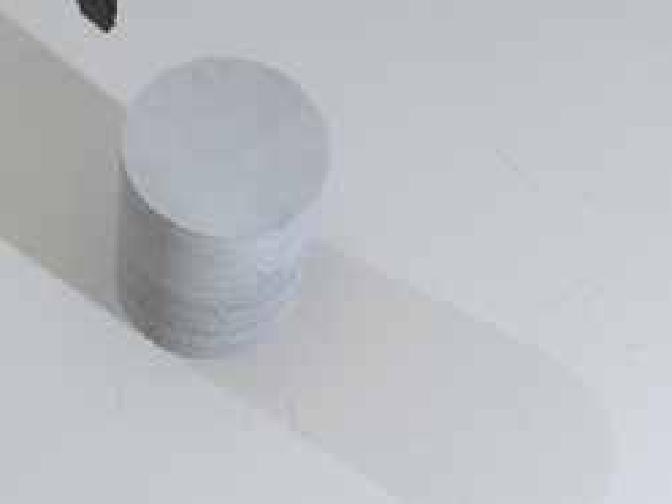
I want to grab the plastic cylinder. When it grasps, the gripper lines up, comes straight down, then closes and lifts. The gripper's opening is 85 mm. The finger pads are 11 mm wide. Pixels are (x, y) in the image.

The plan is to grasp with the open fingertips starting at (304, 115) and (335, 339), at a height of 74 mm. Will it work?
No.
